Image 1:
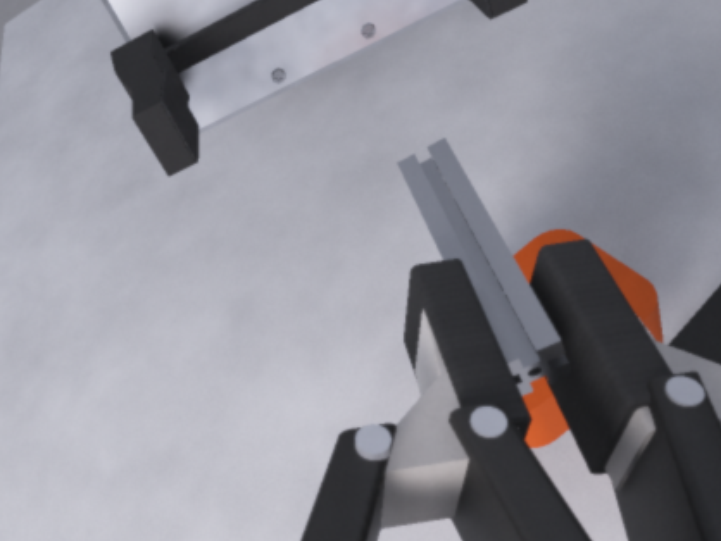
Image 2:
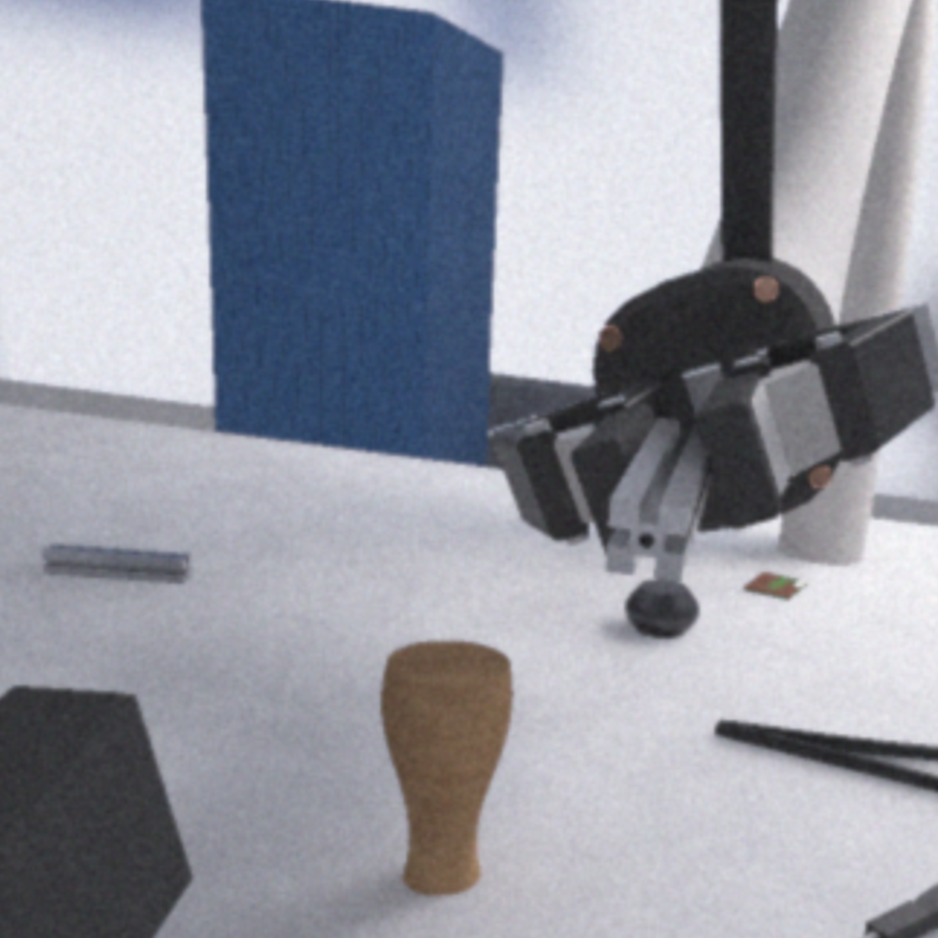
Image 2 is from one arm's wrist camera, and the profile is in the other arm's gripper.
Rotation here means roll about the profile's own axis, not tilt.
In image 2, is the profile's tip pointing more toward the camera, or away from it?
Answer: Toward
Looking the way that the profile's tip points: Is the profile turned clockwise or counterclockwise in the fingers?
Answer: Counterclockwise
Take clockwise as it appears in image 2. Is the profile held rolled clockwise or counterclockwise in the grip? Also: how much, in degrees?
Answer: Clockwise, 24°
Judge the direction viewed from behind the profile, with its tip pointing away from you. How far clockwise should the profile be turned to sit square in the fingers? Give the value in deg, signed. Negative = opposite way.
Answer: +24
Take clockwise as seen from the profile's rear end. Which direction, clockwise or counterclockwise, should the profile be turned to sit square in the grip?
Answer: Clockwise
